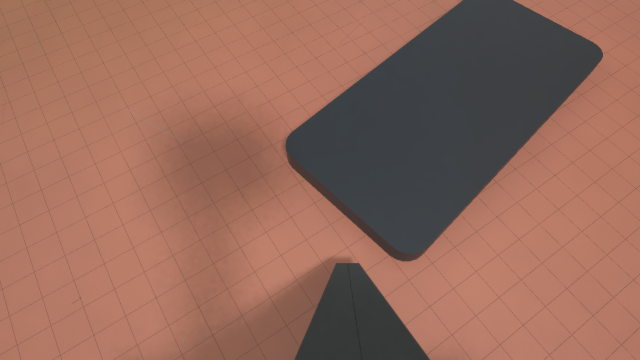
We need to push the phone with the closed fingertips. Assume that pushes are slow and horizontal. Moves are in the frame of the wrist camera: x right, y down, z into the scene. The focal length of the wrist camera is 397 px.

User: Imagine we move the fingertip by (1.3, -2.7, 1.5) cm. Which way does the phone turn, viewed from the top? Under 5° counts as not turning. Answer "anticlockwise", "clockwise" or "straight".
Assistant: straight

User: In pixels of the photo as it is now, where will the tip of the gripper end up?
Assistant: (374, 198)

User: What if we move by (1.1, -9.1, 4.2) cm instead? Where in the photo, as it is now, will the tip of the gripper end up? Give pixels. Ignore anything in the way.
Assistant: (363, 68)
